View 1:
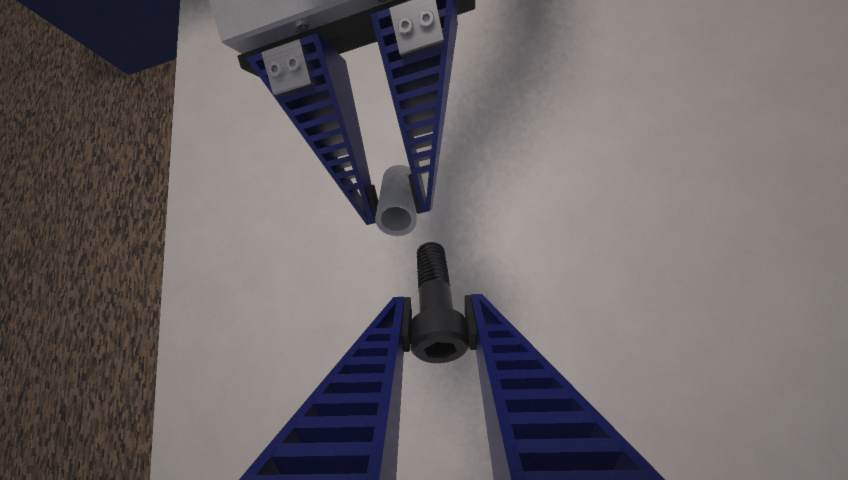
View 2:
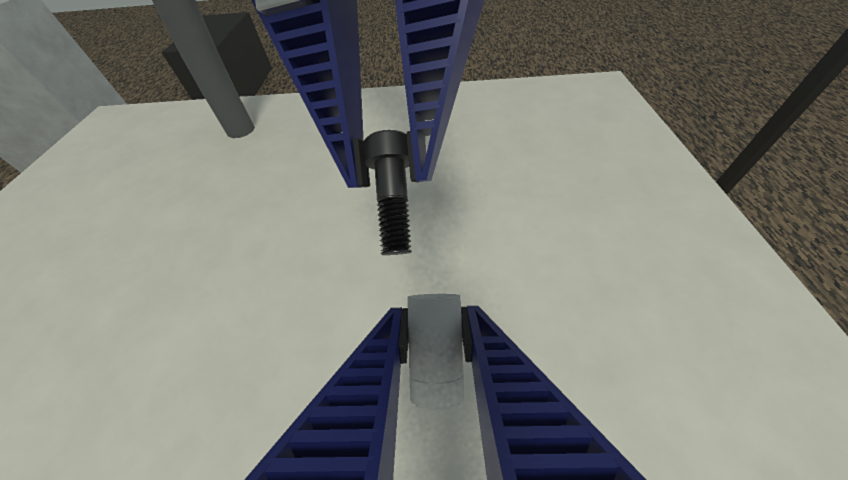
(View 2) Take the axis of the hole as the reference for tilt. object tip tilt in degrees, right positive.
3

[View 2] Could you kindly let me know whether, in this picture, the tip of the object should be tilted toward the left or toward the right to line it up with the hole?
The tip should be tilted toward the left.

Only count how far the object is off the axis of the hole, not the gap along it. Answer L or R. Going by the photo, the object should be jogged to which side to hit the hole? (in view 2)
R

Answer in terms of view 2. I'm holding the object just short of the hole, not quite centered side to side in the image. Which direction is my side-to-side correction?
Rightward.

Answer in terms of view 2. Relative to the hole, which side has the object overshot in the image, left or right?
Left

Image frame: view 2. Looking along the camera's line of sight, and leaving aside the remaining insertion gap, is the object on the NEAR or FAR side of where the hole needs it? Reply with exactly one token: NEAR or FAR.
FAR

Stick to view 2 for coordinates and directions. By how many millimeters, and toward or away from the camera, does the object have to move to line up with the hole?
8.8 mm toward the camera.

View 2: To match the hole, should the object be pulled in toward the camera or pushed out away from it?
Pulled in
